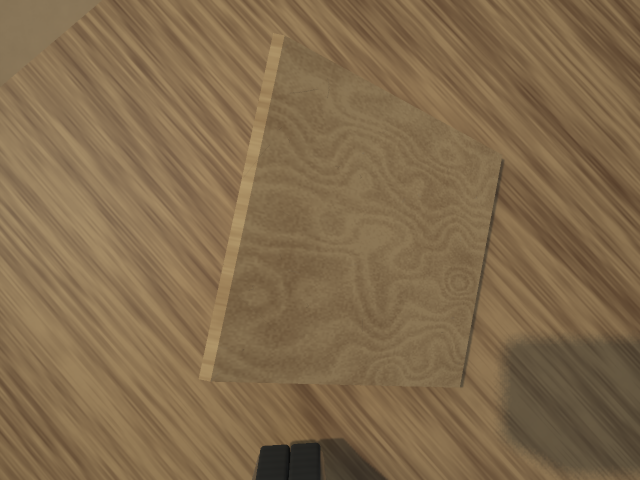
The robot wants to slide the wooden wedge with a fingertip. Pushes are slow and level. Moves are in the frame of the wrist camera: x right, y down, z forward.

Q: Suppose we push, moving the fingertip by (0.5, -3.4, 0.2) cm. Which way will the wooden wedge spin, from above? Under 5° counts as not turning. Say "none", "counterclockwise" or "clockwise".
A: none

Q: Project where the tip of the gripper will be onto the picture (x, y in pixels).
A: (315, 326)
